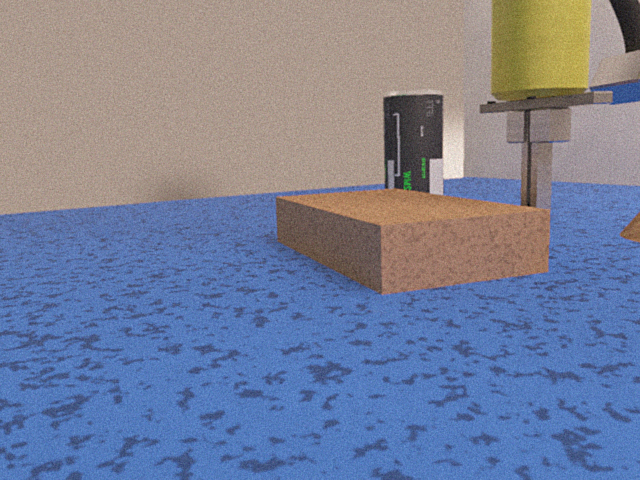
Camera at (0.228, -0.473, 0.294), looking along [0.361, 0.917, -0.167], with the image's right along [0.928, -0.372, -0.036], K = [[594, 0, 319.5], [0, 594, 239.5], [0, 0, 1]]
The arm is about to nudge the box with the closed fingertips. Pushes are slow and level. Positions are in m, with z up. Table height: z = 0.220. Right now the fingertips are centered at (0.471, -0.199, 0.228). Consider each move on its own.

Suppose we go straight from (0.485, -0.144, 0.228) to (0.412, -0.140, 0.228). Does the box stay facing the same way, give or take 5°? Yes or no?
Yes

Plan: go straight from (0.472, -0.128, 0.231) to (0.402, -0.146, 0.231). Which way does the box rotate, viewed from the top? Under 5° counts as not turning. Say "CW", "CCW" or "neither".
neither

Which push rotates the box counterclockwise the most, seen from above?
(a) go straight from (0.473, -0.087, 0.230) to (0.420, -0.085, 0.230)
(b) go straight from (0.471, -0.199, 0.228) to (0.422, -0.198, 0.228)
(a)

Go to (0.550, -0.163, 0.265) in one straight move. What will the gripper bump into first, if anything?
Nothing

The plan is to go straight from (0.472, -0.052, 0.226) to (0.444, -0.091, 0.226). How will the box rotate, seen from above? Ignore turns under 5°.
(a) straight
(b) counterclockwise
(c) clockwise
b

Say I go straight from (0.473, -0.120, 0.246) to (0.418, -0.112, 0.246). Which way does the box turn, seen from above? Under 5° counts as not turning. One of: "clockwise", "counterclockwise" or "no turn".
counterclockwise

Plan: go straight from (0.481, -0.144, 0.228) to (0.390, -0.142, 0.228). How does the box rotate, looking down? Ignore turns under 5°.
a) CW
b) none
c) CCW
b

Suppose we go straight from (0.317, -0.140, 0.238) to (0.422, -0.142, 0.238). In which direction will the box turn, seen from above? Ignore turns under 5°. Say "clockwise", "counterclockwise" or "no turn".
no turn

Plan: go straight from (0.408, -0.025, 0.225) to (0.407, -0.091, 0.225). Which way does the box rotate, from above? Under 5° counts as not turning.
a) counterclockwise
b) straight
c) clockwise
b
